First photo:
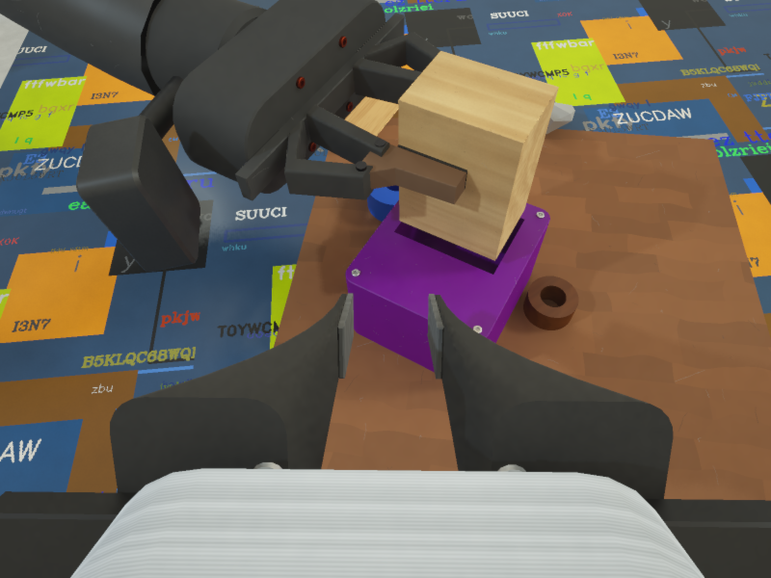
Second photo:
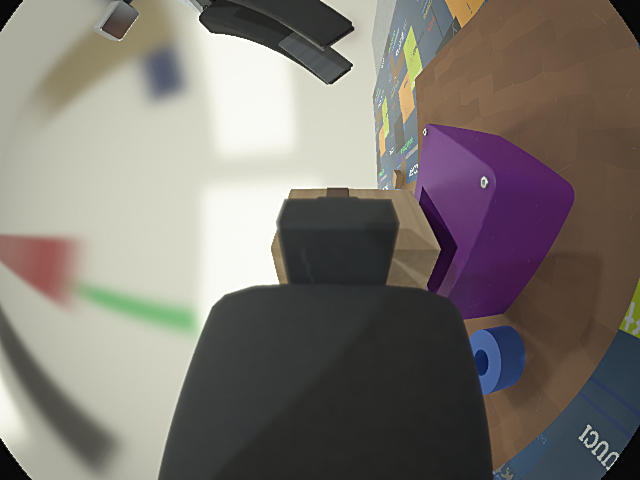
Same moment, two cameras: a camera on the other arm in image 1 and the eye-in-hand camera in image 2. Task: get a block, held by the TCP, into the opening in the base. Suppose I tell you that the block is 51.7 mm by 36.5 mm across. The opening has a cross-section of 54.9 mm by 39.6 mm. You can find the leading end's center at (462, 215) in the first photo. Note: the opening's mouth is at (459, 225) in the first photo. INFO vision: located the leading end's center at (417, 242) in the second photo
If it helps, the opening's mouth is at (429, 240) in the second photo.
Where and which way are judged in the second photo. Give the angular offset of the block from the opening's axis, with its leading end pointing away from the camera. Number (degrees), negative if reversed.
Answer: 0
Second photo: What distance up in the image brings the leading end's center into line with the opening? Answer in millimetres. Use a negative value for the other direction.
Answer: +0.8
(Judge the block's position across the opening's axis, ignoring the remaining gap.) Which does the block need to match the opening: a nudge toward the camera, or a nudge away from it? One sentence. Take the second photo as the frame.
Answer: It needs a nudge toward the camera.
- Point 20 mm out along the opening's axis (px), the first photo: (463, 198)
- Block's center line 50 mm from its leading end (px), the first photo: (472, 137)
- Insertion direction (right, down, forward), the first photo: [0.03, 0.55, 0.83]
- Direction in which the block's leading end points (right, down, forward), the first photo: [0.03, 0.55, 0.84]
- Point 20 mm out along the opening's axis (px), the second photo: (395, 240)
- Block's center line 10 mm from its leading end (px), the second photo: (400, 242)
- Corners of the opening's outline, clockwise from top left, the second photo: (422, 185), (458, 246), (431, 302), (410, 237)
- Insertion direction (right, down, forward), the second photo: [1.00, 0.01, -0.09]
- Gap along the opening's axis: 6.8 mm
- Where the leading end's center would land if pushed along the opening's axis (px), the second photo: (428, 242)
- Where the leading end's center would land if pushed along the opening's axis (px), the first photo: (460, 224)
